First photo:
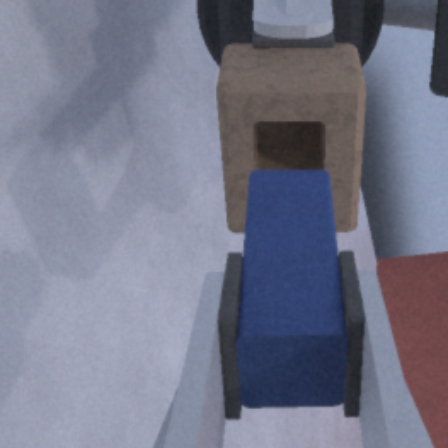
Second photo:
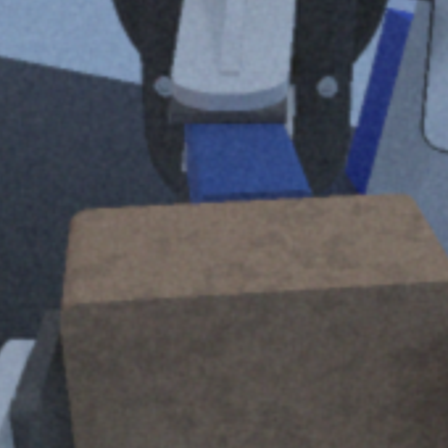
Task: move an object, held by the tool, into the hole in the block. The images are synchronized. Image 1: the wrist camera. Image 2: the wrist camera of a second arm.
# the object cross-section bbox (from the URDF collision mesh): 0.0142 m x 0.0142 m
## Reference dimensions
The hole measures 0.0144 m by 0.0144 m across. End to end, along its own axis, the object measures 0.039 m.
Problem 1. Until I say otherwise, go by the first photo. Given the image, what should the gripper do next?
It's lined up and straight, so push it straight in.
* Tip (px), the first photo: (289,203)
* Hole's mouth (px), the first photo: (289,153)
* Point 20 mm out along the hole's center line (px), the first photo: (290,210)
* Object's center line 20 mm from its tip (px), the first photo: (290,276)
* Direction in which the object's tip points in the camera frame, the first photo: [-0.04, -0.60, 0.80]
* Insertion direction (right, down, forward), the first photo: [-0.03, -0.60, 0.80]
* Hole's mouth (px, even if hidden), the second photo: (274,314)
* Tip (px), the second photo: (256,242)
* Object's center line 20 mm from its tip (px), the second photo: (240,179)
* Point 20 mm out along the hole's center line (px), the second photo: (254,234)
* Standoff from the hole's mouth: 18 mm
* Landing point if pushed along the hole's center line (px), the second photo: (274,315)
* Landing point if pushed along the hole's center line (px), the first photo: (289,153)
